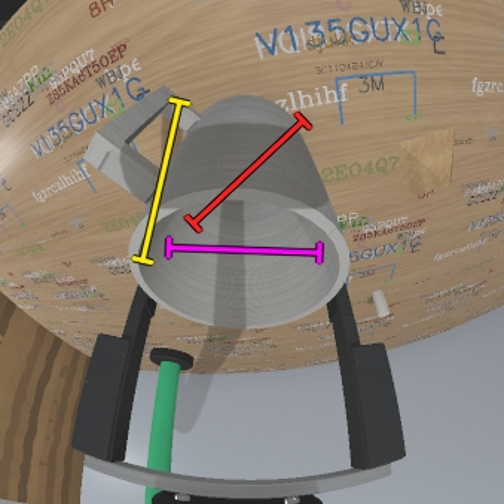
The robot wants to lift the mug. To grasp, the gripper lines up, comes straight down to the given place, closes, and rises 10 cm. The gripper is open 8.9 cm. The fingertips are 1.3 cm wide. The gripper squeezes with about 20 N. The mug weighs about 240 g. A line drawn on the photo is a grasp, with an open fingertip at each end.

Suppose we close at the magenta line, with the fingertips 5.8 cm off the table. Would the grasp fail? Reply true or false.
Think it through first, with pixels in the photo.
Open fingertips: (168, 247) and (319, 252)
Way in: clear.
The fingers overlap it by 4.6 cm from their tips.
They only catch its edge, so the first finger pushes it aside.
Answer: true
